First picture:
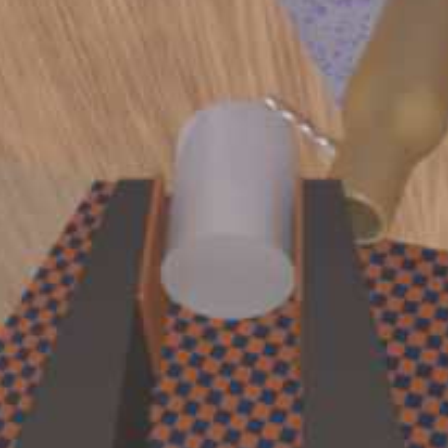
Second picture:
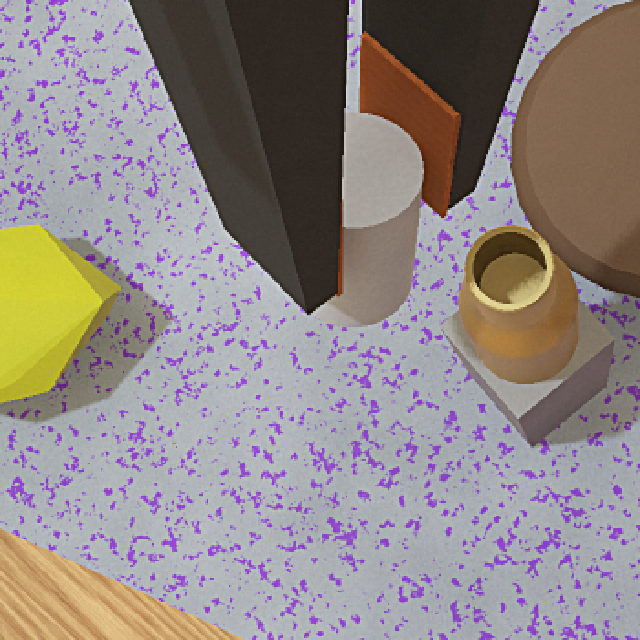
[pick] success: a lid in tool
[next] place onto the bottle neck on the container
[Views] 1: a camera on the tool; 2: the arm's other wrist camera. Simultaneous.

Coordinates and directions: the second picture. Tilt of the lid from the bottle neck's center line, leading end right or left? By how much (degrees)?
Left, 10°
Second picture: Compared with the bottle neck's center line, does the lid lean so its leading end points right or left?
Left
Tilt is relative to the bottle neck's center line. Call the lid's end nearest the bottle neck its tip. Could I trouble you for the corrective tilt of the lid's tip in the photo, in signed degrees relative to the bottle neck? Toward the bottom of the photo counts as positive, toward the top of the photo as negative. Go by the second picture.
-18°
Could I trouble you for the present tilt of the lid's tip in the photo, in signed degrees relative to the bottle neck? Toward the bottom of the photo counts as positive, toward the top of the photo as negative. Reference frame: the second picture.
+18°
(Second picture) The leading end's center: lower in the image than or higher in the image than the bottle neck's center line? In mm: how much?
Lower, 0.8 mm
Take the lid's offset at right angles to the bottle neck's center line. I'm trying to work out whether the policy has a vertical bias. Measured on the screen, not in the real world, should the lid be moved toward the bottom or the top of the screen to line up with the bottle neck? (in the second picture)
Top
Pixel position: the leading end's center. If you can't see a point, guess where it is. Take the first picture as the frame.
(237, 146)
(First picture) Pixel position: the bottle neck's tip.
(350, 218)
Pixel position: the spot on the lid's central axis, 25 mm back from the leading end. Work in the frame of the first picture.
(228, 270)
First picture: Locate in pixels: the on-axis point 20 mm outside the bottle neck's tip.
(308, 317)
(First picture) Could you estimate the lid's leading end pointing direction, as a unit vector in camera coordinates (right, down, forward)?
[0.00, -0.69, 0.72]
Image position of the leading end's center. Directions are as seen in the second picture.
(352, 275)
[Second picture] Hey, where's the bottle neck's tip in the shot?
(509, 267)
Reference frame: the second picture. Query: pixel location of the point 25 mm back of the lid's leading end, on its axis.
(353, 175)
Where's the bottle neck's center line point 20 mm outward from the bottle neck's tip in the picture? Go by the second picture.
(500, 233)
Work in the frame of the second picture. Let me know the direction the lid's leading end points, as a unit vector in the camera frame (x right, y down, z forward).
[0.01, 0.44, 0.90]
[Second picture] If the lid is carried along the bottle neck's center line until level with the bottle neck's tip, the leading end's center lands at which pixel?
(356, 280)
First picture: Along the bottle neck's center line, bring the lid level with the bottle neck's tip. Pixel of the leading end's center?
(245, 130)
